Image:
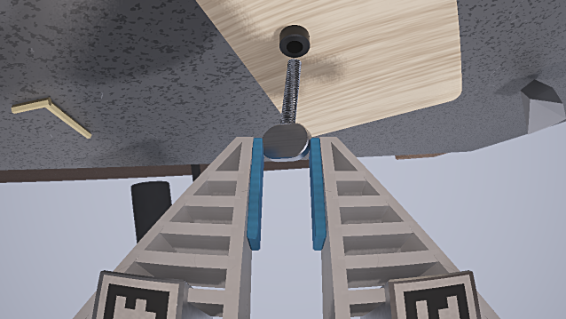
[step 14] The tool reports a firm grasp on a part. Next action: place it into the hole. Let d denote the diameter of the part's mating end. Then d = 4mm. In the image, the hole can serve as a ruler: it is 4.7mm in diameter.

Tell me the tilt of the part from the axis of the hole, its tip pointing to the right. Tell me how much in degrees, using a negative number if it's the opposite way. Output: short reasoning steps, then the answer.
Tip at [294, 62]
20 mm back along its center line: [287, 125]
If it were straight, that would be at [296, 116]
The difference has a component of 9.1 px to the left
At about 4.01 px/mm, that's 9.1 / 4.01 = 2.3 mm
Its tail end leans asin(2.3 / 20) = 7° that way, so its tip points to the right
Answer: +7
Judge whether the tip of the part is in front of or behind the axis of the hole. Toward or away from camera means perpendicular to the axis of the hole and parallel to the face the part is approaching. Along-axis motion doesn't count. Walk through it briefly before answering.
Tip at [294, 62], hole at [294, 47]
Gap along the axis ≈ 2.5 mm
Pushed straight in, it lands at [294, 56]
Its miss has a component of 9.4 px away from the viewer
Scale that way ≈ 2.68 px/mm
Offset = 9.4 / 2.68 = 3.5 mm
Answer: Behind
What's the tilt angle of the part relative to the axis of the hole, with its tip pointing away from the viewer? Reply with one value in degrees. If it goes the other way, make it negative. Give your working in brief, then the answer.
Tip at [294, 62]
20 mm back along its center line: [287, 125]
If it were straight, that would be at [296, 116]
The difference has a component of 11.2 px away from the viewer
At about 2.5 px/mm, that's 11.2 / 2.5 = 4.5 mm
Its tail end leans asin(4.5 / 20) = 13° that way, so its tip points toward the viewer
Answer: -13
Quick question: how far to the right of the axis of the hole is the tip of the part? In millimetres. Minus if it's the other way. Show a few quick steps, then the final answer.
Tip at [294, 62], hole at [294, 47]
Gap along the axis ≈ 2.5 mm
Pushed straight in, it lands at [294, 56]
Its miss has a component of 0.4 px to the left
Scale that way ≈ 3.51 px/mm
Offset = 0.4 / 3.51 = 0.1 mm
Answer: -0.1
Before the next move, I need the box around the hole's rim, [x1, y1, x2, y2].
[286, 40, 303, 53]
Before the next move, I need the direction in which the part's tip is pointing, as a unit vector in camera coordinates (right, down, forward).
[0.10, -0.93, 0.34]
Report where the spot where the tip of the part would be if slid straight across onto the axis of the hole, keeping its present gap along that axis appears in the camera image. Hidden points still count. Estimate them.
[294, 52]
